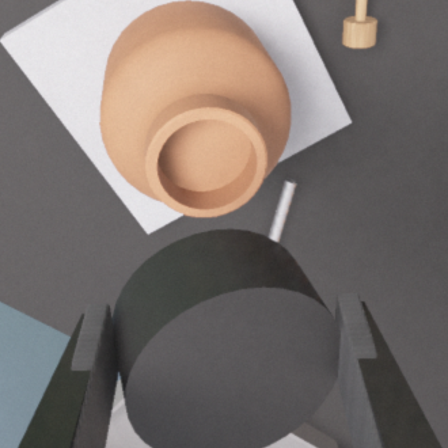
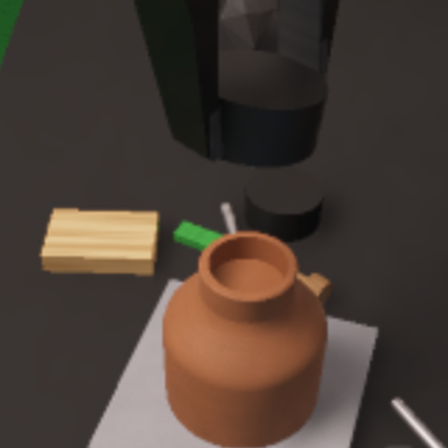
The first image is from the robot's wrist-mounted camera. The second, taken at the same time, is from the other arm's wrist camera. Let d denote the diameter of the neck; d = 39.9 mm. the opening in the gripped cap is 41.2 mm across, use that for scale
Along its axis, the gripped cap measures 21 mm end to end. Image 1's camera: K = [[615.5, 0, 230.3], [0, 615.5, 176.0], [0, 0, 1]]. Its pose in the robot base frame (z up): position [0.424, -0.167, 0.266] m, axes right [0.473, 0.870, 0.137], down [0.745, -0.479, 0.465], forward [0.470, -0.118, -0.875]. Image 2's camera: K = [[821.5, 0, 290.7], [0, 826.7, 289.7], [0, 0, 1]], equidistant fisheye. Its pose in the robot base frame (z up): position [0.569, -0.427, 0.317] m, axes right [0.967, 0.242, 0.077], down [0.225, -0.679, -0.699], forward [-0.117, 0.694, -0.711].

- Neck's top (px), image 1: [207, 166]
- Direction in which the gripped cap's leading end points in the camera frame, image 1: [-0.28, -0.45, 0.85]
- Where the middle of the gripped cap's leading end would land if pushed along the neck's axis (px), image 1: [188, 176]
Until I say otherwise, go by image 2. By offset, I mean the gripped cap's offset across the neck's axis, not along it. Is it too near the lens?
Yes
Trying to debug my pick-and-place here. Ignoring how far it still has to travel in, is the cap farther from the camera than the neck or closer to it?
Closer
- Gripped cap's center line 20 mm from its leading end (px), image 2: [260, 80]
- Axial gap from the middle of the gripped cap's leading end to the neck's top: 67.7 mm
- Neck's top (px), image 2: [248, 263]
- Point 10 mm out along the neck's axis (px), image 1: [211, 180]
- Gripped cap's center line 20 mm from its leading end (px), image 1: [237, 376]
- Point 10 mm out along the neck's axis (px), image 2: [249, 245]
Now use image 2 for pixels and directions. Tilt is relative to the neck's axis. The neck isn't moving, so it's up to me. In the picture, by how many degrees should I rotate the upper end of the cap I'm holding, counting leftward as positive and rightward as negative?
6°
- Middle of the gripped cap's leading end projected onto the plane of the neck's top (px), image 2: [243, 275]
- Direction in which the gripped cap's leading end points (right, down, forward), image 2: [-0.17, 0.77, 0.62]
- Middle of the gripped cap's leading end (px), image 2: [250, 133]
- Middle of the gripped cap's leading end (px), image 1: [211, 313]
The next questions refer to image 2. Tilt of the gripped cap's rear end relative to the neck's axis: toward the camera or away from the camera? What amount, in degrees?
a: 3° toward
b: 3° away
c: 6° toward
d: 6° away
d
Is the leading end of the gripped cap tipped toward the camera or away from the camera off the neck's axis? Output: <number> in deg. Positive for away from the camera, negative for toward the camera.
-6
